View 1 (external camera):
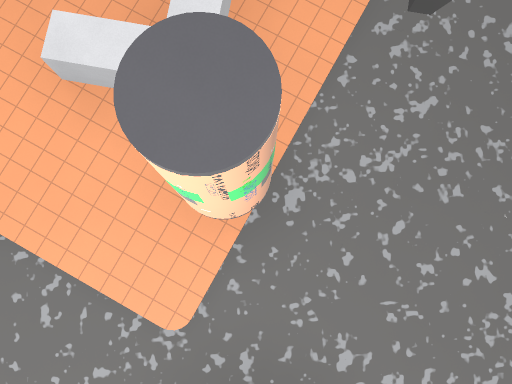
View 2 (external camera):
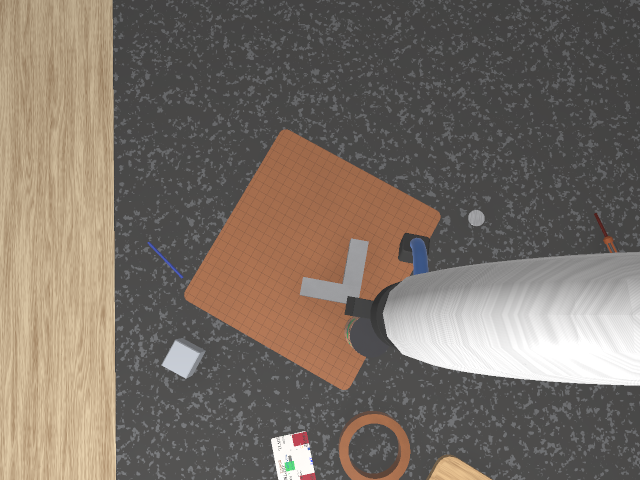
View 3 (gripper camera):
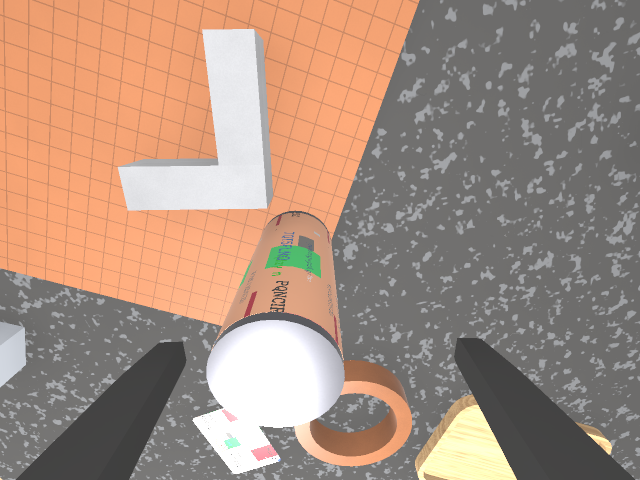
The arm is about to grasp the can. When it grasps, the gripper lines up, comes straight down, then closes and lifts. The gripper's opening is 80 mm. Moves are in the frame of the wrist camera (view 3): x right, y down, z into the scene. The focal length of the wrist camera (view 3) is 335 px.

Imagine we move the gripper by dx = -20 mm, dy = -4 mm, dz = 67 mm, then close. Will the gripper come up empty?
No.

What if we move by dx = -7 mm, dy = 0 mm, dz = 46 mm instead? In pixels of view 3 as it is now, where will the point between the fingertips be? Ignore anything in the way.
(305, 314)

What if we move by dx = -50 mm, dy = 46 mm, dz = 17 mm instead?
(177, 466)

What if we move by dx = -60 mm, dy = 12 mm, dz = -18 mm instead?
(72, 424)

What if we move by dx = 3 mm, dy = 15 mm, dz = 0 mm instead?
(329, 401)

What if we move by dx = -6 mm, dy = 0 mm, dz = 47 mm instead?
(306, 313)

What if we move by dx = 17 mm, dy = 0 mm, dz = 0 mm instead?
(378, 349)

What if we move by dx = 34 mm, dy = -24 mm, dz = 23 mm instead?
(413, 262)

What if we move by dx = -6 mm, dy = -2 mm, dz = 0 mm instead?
(300, 341)
